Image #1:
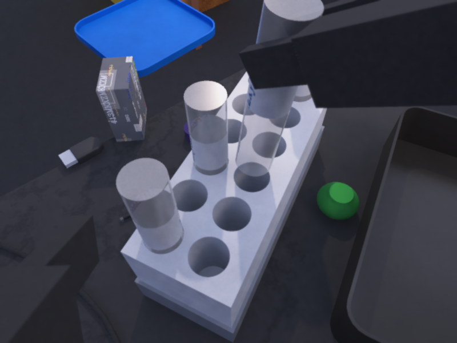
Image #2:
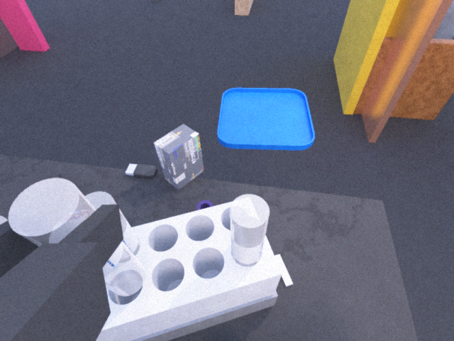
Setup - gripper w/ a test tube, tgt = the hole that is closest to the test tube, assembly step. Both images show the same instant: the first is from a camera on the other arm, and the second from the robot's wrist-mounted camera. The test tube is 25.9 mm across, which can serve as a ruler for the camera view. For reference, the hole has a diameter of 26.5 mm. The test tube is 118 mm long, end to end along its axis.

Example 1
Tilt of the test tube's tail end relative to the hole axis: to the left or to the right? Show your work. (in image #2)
Leading end at (128, 277)
50 mm back along its center line: (105, 257)
If it were straight, that would be at (103, 250)
The difference has a component of 3.8 px to the right
At about 1.62 px/mm, that's 3.8 / 1.62 = 2.3 mm
Its tail end leans asin(2.3 / 50) = 3° that way, so its leading end points to the left
Answer: Right
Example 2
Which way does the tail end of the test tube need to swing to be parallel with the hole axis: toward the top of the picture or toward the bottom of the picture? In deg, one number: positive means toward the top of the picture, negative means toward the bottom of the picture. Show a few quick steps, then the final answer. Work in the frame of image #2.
Leading end at (128, 277)
50 mm back along its center line: (105, 257)
If it were straight, that would be at (103, 250)
The difference has a component of 7.6 px toward the bottom of the picture
At about 1.66 px/mm, that's 7.6 / 1.66 = 4.6 mm
Its tail end leans asin(4.6 / 50) = 5° that way, so its leading end points toward the top of the picture
Answer: 5
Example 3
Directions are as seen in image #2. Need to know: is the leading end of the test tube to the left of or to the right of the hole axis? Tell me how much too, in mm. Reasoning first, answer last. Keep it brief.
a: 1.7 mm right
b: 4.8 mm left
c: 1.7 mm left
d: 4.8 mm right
Leading end at (128, 277), hole at (125, 286)
Gap along the axis ≈ 10.4 mm
Pushed straight in, it lands at (132, 282)
Its miss has a component of 6.0 px to the right
Scale that way ≈ 1.26 px/mm
Offset = 6.0 / 1.26 = 4.8 mm
Answer: d
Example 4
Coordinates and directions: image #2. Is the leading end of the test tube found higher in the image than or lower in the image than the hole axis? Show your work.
Leading end at (128, 277), hole at (125, 286)
Gap along the axis ≈ 10.4 mm
Pushed straight in, it lands at (132, 282)
Its miss has a component of 4.2 px toward the top of the picture
Scale that way ≈ 1.36 px/mm
Offset = 4.2 / 1.36 = 3.1 mm
Answer: Higher
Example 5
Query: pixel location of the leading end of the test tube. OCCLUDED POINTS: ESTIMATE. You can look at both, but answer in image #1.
(253, 161)
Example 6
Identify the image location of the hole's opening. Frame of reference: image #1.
(251, 176)
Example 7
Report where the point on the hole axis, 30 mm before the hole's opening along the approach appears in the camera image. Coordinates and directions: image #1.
(253, 150)
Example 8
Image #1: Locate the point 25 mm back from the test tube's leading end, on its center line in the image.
(259, 139)
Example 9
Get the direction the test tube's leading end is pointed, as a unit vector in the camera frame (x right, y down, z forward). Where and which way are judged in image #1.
[-0.08, 0.56, 0.83]
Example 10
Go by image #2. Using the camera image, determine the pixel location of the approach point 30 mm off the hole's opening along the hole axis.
(112, 272)
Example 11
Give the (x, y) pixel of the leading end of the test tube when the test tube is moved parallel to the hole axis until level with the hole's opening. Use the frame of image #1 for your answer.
(252, 170)
